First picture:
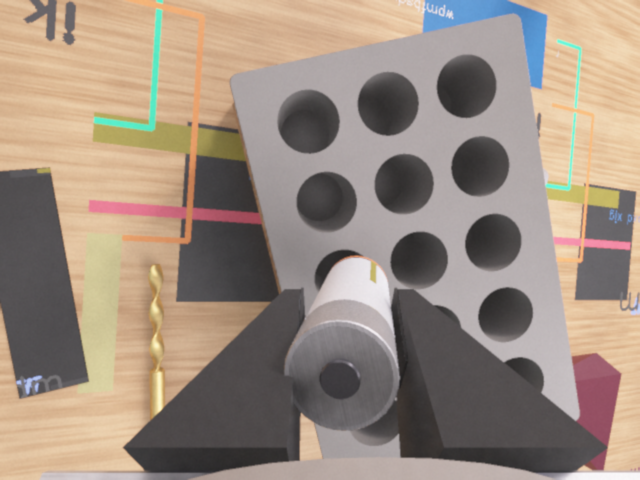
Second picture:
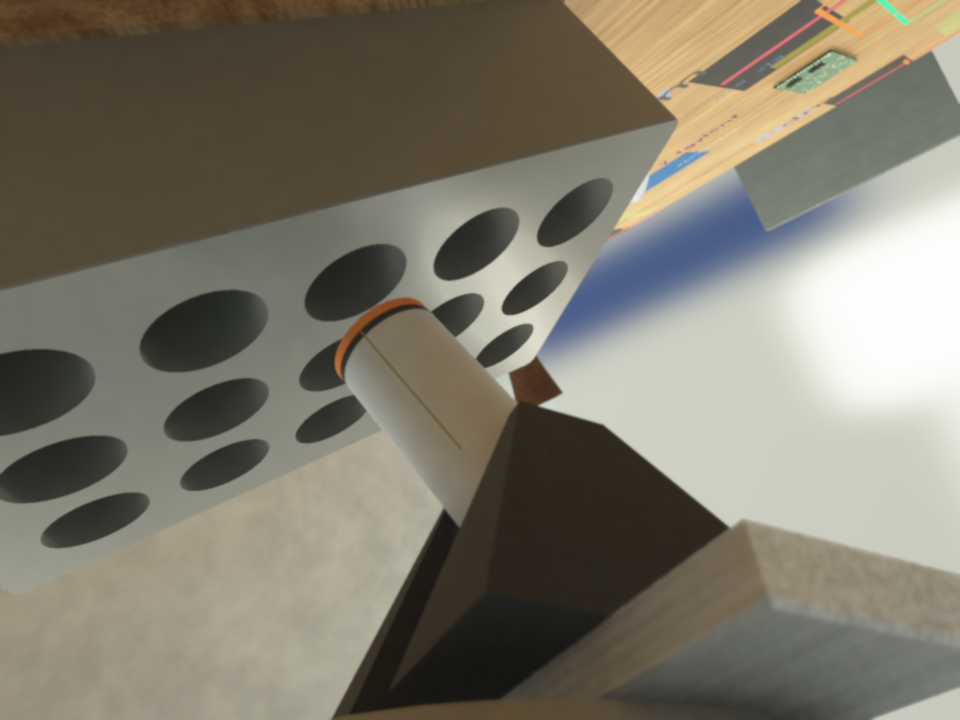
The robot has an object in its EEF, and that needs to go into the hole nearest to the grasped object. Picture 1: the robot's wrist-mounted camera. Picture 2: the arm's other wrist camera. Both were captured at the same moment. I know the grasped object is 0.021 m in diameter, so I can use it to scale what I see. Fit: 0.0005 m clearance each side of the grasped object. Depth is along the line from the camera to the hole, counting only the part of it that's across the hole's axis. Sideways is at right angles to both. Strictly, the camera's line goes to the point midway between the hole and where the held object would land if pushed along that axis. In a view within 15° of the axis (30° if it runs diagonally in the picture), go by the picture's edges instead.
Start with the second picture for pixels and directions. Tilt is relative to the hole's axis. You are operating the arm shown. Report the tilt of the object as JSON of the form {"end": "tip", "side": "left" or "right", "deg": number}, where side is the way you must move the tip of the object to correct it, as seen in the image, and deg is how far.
{"end": "tip", "side": "right", "deg": 7.3}
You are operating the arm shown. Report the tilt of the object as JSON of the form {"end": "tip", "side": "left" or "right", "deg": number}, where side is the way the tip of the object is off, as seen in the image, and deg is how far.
{"end": "tip", "side": "left", "deg": 7.3}
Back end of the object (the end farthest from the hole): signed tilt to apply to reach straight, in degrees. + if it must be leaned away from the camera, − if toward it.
8.5°
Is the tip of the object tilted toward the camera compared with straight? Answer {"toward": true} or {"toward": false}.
{"toward": false}
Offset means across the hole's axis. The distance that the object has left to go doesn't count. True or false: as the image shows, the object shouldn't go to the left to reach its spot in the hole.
True
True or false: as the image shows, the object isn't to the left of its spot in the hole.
False
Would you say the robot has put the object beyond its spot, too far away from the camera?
Yes
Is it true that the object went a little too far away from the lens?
Yes
